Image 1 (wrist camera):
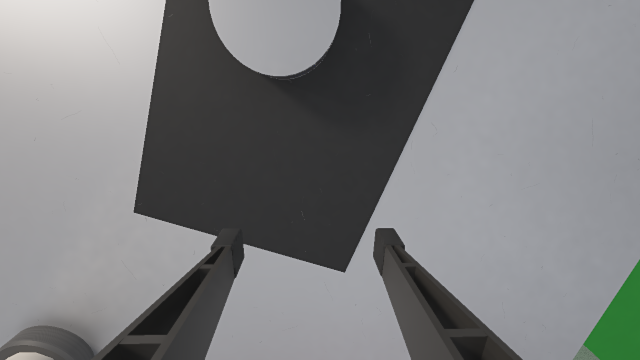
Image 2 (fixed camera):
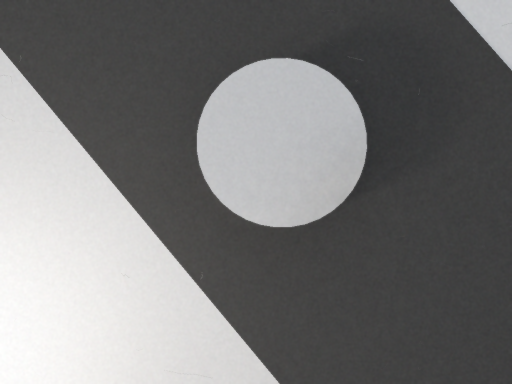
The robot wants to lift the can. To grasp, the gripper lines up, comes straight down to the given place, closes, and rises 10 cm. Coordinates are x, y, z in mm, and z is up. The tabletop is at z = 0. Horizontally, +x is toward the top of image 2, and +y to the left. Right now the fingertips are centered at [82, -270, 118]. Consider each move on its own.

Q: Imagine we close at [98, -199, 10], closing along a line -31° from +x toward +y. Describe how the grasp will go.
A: The fingers miss it, and close on air.

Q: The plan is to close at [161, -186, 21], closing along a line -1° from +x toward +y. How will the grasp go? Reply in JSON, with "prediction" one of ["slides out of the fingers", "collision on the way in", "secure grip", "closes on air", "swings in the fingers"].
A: {"prediction": "collision on the way in"}

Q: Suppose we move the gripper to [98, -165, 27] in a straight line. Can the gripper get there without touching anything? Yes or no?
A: No

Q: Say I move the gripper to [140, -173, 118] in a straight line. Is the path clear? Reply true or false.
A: true
